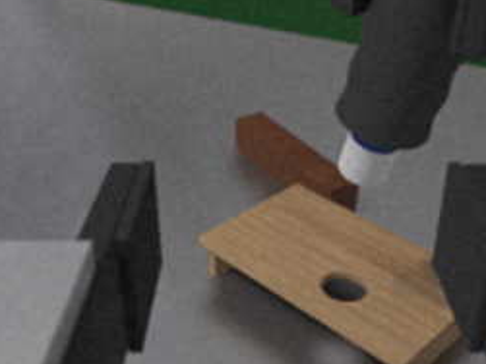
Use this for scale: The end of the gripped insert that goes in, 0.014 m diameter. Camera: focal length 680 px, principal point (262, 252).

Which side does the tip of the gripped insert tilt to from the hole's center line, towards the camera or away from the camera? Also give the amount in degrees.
Away, 7°
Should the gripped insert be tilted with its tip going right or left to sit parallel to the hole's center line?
Right
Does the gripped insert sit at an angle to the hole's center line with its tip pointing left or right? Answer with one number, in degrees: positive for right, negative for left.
-11
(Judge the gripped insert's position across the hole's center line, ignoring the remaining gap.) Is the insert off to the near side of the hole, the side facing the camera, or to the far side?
near
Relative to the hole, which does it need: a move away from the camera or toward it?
away
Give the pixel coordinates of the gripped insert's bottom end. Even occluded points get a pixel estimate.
(362, 171)
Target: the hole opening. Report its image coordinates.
(344, 285)
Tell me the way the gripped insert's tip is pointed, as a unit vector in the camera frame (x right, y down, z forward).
[-0.20, 0.68, 0.71]
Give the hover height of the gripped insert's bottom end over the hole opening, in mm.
49 mm
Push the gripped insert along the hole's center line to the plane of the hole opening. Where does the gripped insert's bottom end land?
(343, 301)
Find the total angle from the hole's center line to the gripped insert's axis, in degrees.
13°
